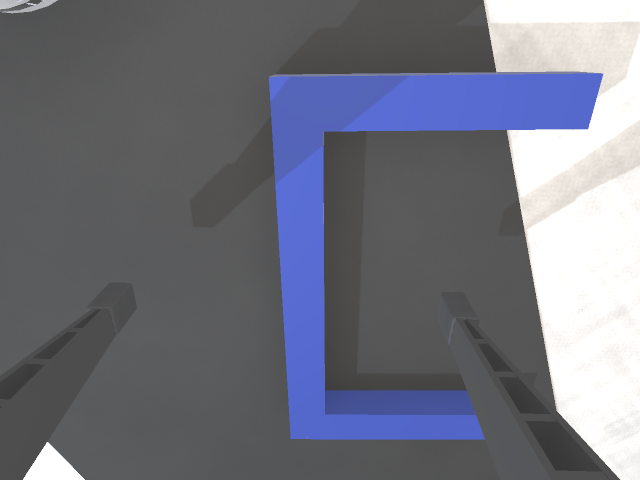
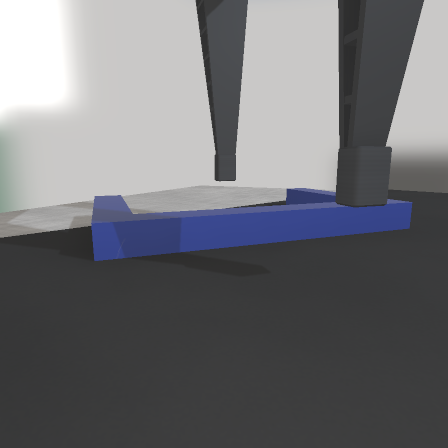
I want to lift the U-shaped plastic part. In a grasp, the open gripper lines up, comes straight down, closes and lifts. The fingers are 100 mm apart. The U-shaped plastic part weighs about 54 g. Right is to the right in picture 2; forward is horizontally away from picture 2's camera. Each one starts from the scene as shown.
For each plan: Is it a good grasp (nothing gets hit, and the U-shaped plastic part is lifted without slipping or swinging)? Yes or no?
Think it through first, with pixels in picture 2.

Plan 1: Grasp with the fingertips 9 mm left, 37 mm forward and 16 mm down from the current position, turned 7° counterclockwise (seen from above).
Open fingertips: (205, 201) and (301, 229)
Their height above the table: 7 mm
Way in: clear.
The fingers overlap it by 6 mm from their tips.
Width at the pads: 14 mm
Once gripped, the pads press on it head-on.
Weight: about 54 g
Center of mass: (249, 215), 24 mm horizontally from the middle of where it's gripped
The pads can hold that.
Answer: Yes

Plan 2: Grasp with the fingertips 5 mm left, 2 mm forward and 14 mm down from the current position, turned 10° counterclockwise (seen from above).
Open fingertips: (203, 207) and (348, 248)
Their height above the table: 8 mm
Way in: clear.
The fingers overlap it by 5 mm from their tips.
Width at the pads: 15 mm
Once gripped, the pads press on it about 5° from head-on.
Weight: about 54 g
Center of mass: (249, 215), 26 mm horizontally from the middle of where it's gripped
The pads can hold that.
Answer: Yes

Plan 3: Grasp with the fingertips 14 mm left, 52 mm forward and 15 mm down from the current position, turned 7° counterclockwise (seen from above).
Open fingertips: (199, 197) and (281, 219)
Their height above the table: 8 mm
Way in: a finger hits the U-shaped plastic part at (274, 210).
Answer: No

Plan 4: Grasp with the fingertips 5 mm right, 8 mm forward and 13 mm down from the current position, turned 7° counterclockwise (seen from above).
Open fingertips: (226, 203) and (370, 241)
Their height above the table: 9 mm
Way in: clear.
The fingers overlap it by 4 mm from their tips.
Width at the pads: 15 mm
Once gripped, the pads press on it about 5° from head-on.
Weight: about 54 g
Center of mass: (249, 215), 24 mm horizontally from the middle of where it's gripped
The pads can hold that.
Answer: Yes

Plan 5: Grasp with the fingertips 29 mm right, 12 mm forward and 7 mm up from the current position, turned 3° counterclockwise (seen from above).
Open fingertips: (272, 168) and (438, 175)
Their height above the table: 29 mm
Way in: clear.
Between the pads: nothing. They close 16 mm short of it.
Answer: No
